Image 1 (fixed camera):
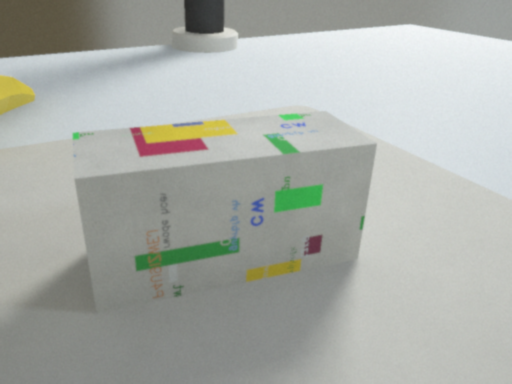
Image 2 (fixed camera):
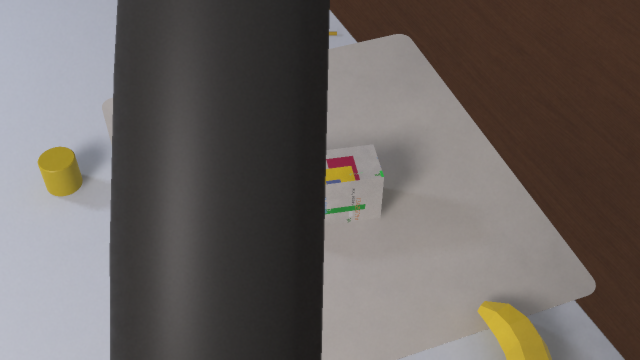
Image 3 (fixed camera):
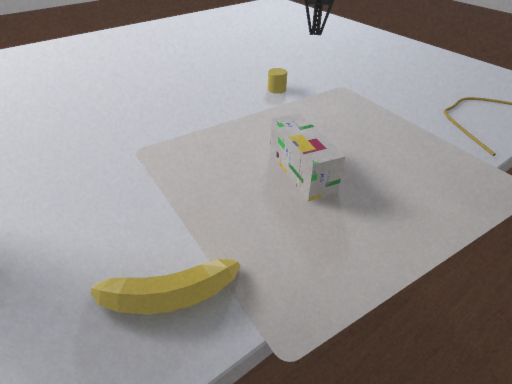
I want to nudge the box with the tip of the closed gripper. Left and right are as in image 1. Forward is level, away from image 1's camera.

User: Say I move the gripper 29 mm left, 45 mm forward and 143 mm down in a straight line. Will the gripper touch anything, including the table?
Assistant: No
